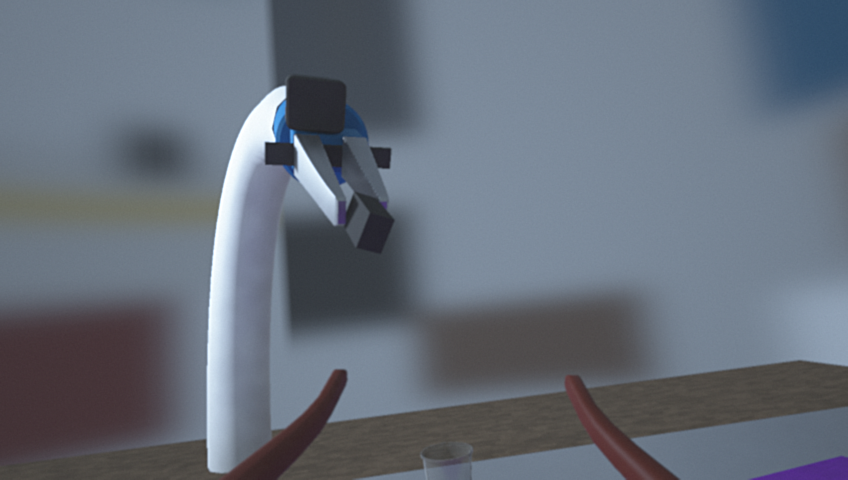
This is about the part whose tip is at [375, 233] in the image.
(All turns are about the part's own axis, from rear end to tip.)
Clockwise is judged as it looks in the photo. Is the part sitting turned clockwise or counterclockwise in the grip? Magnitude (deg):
Clockwise, 17 deg
